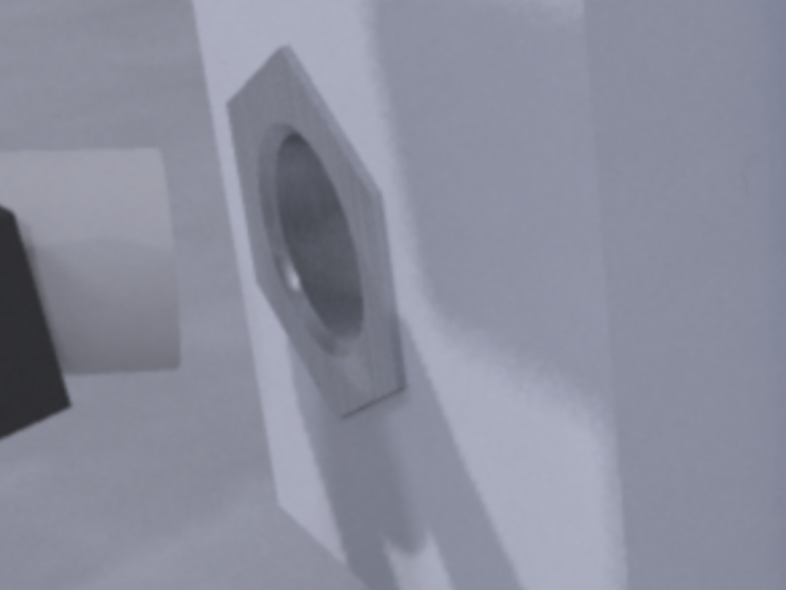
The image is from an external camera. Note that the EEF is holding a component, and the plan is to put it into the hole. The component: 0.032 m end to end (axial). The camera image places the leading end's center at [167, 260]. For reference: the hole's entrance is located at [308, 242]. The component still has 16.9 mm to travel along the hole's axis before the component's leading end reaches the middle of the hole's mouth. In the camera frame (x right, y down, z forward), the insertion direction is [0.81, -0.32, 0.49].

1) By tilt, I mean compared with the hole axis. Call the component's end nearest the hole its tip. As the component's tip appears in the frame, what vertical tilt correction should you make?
Tip tilted up

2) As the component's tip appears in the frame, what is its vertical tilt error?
Tip tilted down

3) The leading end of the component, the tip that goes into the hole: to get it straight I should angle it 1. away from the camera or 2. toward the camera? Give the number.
1

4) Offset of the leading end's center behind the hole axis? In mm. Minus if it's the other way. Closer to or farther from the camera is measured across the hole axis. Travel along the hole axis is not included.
-4.1

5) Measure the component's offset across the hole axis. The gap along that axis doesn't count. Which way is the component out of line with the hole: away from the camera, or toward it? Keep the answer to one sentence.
It is out of line toward the camera.
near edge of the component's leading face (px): [174, 252]
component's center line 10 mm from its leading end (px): [67, 264]
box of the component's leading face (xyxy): [155, 149, 180, 369]
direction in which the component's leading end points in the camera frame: [0.94, -0.09, 0.33]
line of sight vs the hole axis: 70 deg
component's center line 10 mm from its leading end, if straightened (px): [74, 283]
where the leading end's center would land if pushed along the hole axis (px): [316, 222]
